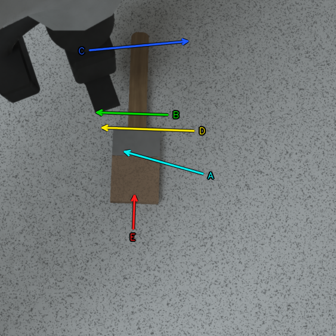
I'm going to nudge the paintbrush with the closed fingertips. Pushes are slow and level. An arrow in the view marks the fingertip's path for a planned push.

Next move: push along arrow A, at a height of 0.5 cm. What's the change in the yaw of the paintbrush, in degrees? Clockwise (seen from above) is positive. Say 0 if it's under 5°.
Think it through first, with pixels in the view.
The push goes from [202, 173] to [124, 151].
In the view, it goes mostly left.
The center of mass is at [136, 133].
The push's line passes below the center of mass.
Pushing left, below the center of mass, turns it clockwise.
Answer: 20
